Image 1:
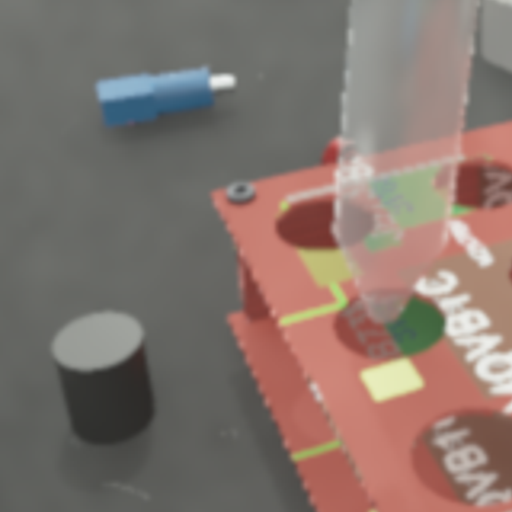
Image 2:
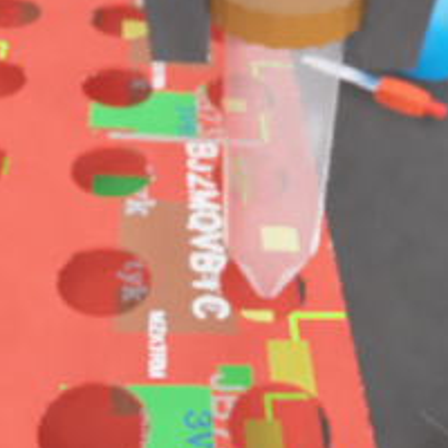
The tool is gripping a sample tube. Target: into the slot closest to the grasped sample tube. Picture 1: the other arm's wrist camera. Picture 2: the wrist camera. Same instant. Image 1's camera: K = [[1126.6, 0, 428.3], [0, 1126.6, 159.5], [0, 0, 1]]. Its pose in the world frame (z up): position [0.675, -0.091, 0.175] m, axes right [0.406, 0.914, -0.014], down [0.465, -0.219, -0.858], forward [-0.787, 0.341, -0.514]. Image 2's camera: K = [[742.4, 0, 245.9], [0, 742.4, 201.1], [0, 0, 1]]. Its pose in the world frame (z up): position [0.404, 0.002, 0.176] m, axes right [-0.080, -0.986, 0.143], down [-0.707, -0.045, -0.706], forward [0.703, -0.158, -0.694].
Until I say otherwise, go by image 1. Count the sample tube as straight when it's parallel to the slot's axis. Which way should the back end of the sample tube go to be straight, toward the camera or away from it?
Toward the camera, by 2°.
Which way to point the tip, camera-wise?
Away from the camera.
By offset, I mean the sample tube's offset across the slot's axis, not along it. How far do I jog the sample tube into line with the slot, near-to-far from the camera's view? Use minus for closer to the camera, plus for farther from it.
-1.7 mm
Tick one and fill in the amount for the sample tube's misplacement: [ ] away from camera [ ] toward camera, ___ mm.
Away from camera, 1.7 mm
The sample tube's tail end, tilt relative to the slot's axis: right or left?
right
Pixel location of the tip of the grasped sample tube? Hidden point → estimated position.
(382, 314)
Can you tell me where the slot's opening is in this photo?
(390, 322)
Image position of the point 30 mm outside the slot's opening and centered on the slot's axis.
(385, 190)
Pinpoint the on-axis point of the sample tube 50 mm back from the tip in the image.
(406, 79)
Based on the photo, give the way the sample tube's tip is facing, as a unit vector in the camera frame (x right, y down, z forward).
[-0.10, 0.87, 0.48]
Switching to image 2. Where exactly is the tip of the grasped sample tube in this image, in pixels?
(267, 288)
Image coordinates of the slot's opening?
(262, 283)
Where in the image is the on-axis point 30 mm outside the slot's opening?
(285, 195)
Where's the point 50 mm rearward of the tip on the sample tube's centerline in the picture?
(277, 124)
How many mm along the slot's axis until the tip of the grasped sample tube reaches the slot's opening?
0.6 mm
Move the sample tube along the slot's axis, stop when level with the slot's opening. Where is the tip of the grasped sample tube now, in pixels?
(267, 290)
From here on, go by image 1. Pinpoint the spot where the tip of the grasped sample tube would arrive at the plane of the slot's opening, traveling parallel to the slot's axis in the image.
(382, 317)
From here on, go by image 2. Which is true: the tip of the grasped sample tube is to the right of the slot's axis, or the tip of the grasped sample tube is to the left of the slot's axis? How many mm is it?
right, 1.4 mm
